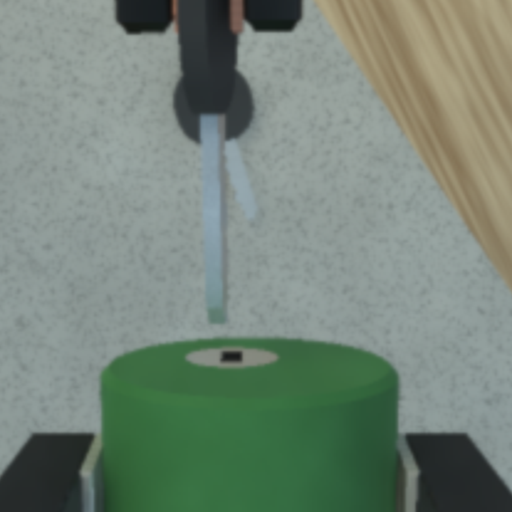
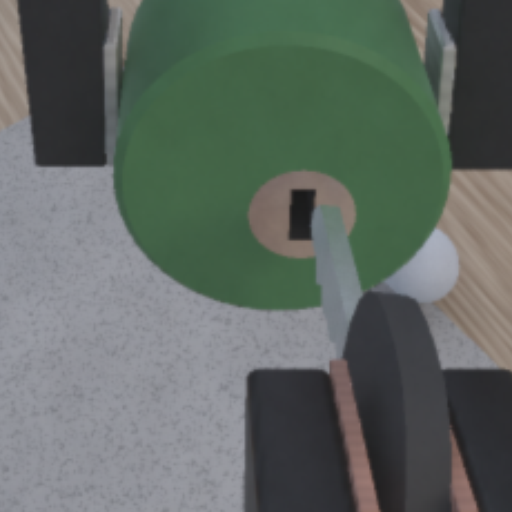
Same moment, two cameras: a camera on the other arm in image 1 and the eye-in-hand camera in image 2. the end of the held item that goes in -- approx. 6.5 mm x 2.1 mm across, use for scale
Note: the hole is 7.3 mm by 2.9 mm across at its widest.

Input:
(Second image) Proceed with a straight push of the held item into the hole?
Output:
No. Tilt the held item's rear end 2° to the left and 9° further from the camera, pivoting on its leading end. Roll it 7° anticlockwise, as seen from its rear end. Move the held item 2.2 mm to the left and 3.6 mm further from the camera. Then guide it straight in.
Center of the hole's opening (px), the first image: (231,357)
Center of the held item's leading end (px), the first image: (218,321)
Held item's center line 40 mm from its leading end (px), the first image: (210,1)
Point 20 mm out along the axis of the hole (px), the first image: (231,208)
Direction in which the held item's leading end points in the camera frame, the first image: [0.02, 0.92, 0.39]
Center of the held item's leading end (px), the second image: (321,218)
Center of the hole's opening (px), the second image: (302,214)
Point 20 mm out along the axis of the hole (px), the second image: (317,340)
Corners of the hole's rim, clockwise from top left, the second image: (290,189), (315,189), (313,240), (288,240)
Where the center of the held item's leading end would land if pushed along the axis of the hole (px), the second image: (317,187)
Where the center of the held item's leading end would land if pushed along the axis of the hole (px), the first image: (219,363)
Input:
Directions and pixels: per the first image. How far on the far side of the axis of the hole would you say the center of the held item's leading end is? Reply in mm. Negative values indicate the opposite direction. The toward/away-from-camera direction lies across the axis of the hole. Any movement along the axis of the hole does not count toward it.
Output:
-3.9
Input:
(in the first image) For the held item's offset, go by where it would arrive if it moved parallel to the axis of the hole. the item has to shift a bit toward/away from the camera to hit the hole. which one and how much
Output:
away, 3.9 mm
